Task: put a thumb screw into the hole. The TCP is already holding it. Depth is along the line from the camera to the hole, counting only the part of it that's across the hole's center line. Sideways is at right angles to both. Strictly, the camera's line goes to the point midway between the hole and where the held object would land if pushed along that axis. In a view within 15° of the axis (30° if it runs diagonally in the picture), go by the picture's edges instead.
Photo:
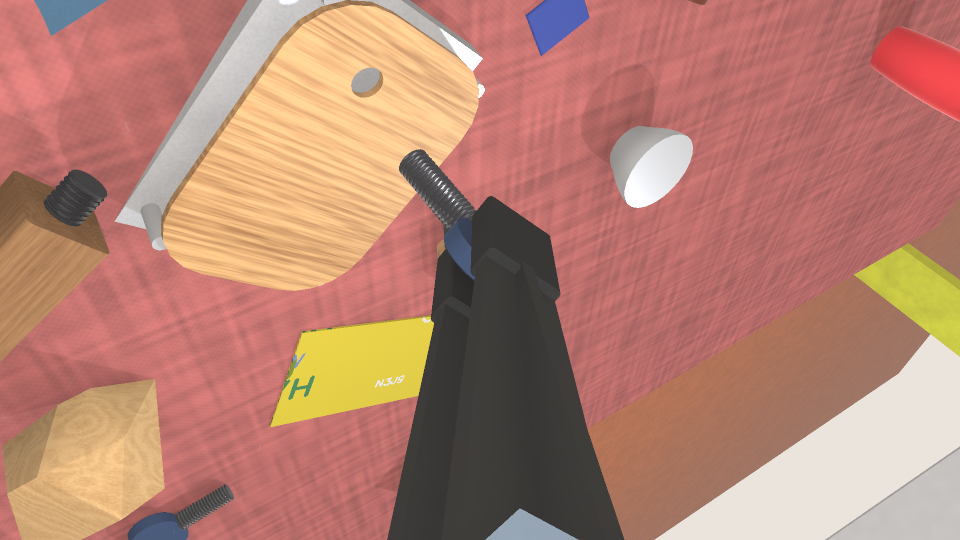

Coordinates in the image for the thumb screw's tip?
(412, 161)
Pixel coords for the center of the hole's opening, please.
(367, 82)
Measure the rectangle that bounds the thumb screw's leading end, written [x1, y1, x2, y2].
[398, 148, 425, 173]
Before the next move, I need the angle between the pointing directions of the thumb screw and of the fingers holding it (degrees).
48
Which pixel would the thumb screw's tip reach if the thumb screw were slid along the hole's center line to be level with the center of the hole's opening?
(362, 89)
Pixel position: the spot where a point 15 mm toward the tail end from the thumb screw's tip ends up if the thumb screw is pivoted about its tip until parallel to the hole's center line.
(440, 202)
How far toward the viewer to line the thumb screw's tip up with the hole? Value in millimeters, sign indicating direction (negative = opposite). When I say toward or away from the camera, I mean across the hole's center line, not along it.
0.7
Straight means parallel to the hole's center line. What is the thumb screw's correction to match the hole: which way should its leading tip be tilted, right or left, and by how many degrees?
Right, 5 degrees
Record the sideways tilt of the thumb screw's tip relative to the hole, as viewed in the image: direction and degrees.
Left, 5°
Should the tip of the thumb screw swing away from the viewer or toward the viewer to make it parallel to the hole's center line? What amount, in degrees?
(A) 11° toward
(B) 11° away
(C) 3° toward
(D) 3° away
B
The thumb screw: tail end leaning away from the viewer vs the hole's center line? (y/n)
yes
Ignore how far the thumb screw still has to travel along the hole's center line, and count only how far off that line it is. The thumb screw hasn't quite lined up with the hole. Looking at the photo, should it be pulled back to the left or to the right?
It should be pulled back to the right.
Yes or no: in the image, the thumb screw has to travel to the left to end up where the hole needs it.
No
